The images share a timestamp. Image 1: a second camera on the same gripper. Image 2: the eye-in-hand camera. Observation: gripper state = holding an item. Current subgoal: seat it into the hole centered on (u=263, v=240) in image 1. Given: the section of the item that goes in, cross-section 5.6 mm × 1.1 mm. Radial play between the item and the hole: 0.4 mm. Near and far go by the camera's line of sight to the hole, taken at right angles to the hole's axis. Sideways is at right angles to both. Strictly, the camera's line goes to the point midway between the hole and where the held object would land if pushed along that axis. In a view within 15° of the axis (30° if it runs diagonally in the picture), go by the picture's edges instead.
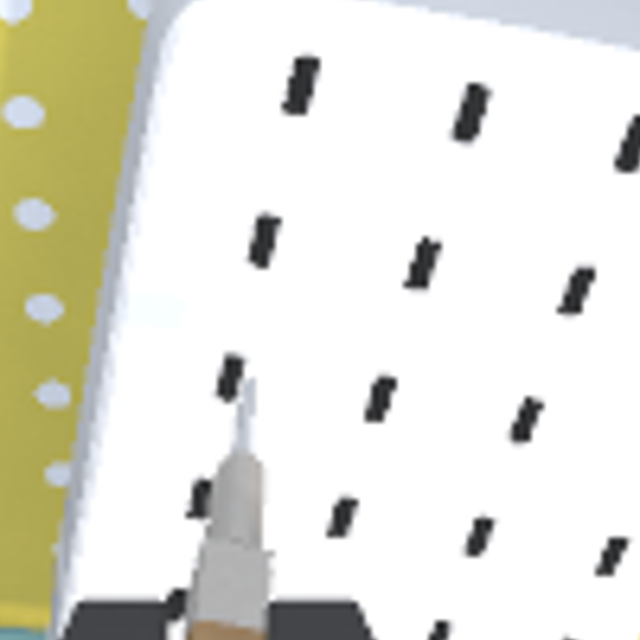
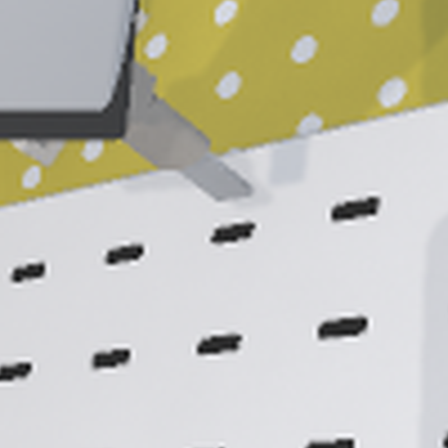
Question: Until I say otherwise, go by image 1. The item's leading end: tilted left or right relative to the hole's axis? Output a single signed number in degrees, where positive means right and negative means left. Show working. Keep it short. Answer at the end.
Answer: Leading end at (246, 395)
20 mm back along its center line: (232, 549)
If it were straight, that would be at (243, 551)
The difference has a component of 10.7 px left
At about 11.22 px/mm, that's 10.7 / 11.22 = 1.0 mm
Its tail end leans asin(1.0 / 20) = 3° that way, so its leading end points right
Answer: 3
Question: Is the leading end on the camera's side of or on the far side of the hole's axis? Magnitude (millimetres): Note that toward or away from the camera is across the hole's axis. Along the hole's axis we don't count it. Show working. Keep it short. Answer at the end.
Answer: Image 1: leading end at (246, 395), hole at (263, 240)
Image 2: leading end at (236, 195), hole at (355, 209)
Let g be the gap along the axis, d the offset away from image 1's camera, and s the offset to the right in image 1
s ≈ -1.4 mm
In image 1 it looks 14.9 mm out along the axis: 0.64 g + 0.77 d = 14.9
In image 2 it looks 7.2 mm across the axis (down is positive): 0.76 d + 0.65 s = 7.2
Solving: g = 10.4 mm, d = 10.7 mm
Answer: Far side, 10.7 mm
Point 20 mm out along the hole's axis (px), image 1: (262, 383)
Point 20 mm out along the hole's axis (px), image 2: (266, 142)
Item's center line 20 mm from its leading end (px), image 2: (140, 119)
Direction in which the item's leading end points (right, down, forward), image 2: [0.65, 0.29, 0.70]
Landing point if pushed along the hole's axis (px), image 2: (281, 226)
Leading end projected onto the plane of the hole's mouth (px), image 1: (247, 323)
